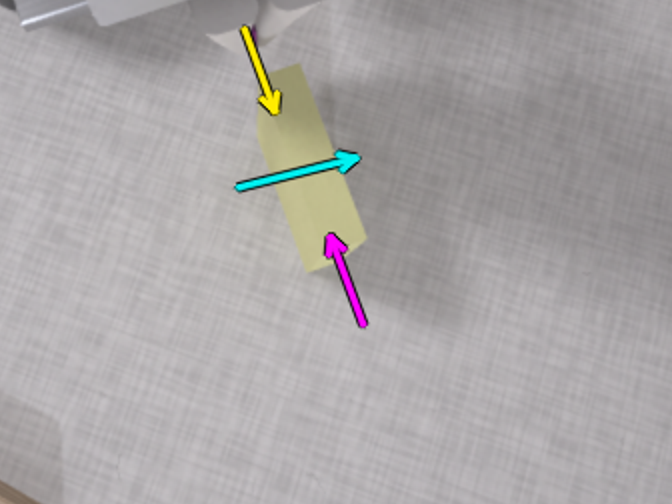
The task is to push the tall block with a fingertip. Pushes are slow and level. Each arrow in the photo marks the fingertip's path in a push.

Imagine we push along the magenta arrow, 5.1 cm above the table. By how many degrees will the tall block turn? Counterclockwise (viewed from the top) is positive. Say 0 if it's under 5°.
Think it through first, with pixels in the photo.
The push goes from (363, 324) to (330, 237).
In the photo, it goes mostly up.
The center of mass is at (303, 179). Projected to the push's height, it's at (306, 172).
The push's line passes through the center of mass.
Pushing up, through the center of mass, slides it with almost no turn.
Answer: 0
